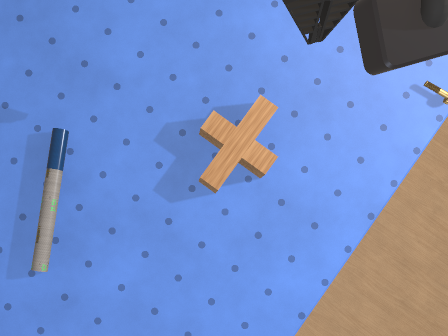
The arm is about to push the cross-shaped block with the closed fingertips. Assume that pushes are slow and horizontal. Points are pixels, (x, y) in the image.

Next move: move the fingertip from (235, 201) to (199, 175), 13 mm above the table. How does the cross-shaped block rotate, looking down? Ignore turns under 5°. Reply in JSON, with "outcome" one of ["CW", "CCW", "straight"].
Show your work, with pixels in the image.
In the image, it goes mostly left.
The center of mass is at (237, 145).
The push's line passes below the center of mass.
Pushing left, below the center of mass, turns it clockwise.
Answer: {"outcome": "CW"}
